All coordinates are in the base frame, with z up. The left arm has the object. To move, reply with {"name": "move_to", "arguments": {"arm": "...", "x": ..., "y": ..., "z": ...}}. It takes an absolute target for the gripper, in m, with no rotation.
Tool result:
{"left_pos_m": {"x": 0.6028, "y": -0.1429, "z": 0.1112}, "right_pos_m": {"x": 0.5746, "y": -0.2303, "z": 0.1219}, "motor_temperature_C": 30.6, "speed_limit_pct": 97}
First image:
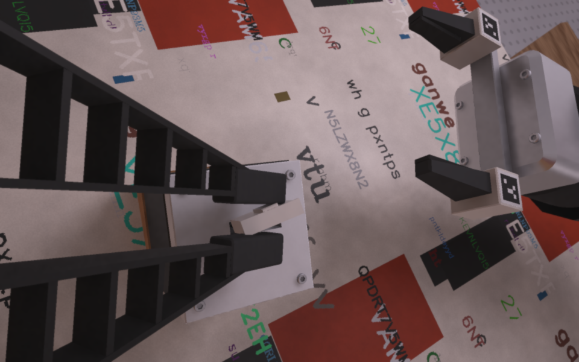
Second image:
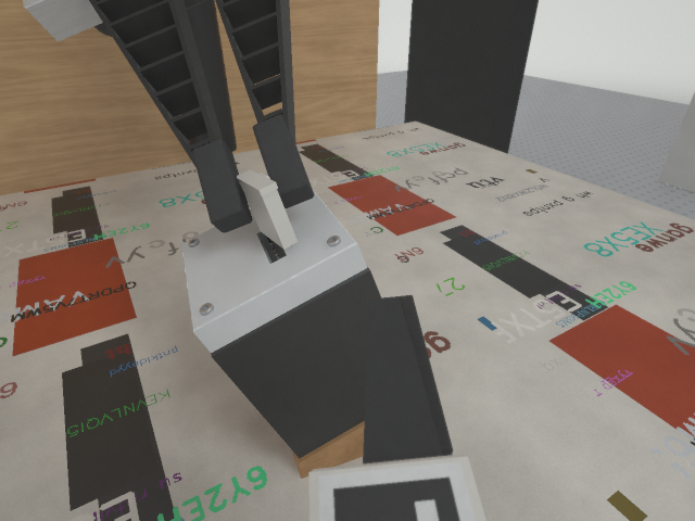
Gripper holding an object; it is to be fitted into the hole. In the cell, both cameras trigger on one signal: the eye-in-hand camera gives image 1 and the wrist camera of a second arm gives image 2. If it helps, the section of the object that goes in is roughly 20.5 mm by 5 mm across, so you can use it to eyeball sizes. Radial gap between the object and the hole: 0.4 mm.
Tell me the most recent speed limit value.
97%
